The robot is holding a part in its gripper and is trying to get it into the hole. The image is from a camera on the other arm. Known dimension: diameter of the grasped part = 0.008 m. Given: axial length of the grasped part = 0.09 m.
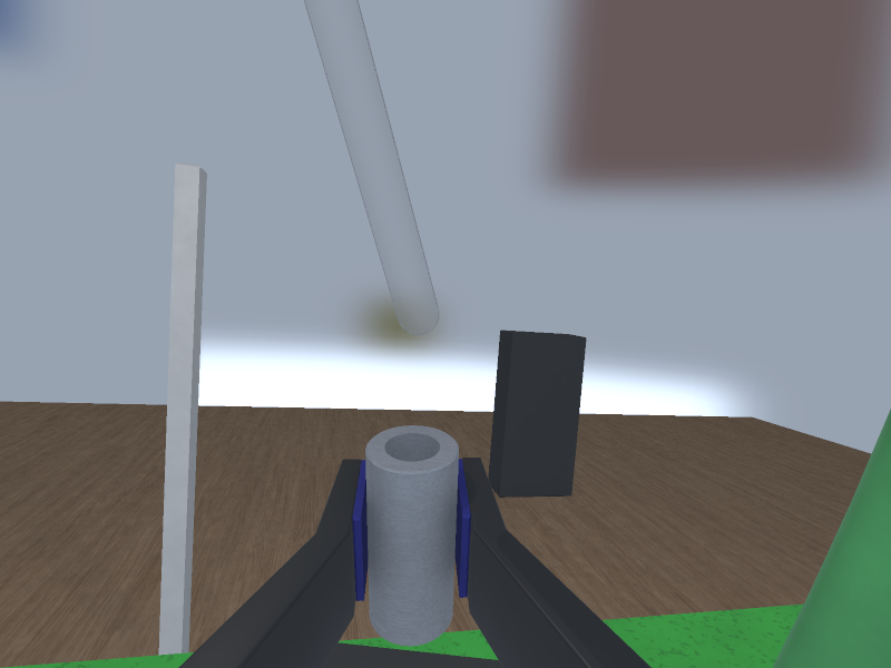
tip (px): [423, 332]
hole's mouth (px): [412, 446]
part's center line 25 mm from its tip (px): [387, 204]
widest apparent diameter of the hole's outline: 55 px
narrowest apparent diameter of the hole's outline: 28 px
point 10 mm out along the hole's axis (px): [412, 404]
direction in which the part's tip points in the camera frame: [0.24, 0.90, 0.36]
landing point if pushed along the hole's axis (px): [421, 457]
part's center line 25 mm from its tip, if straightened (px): [425, 198]
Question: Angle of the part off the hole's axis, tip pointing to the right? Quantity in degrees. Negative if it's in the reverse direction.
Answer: +15
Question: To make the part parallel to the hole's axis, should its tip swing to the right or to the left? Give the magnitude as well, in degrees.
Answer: left, 15°
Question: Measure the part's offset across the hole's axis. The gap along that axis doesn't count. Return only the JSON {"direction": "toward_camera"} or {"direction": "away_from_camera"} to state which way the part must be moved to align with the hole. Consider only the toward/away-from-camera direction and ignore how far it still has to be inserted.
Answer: {"direction": "away_from_camera"}
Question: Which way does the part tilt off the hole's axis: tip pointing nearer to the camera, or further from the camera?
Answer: further
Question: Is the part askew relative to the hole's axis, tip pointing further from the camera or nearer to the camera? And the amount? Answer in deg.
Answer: further, 4°
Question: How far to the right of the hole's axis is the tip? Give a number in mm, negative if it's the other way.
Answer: +2
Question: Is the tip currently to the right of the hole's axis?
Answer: yes
